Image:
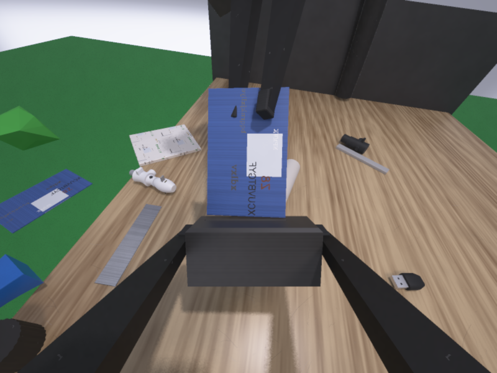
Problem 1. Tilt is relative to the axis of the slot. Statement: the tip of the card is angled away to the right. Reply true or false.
false
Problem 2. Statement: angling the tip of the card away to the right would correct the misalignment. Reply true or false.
true
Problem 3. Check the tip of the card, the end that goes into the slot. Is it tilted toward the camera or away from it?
Toward the camera
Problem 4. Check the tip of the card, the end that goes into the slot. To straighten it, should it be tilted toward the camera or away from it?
Away from it
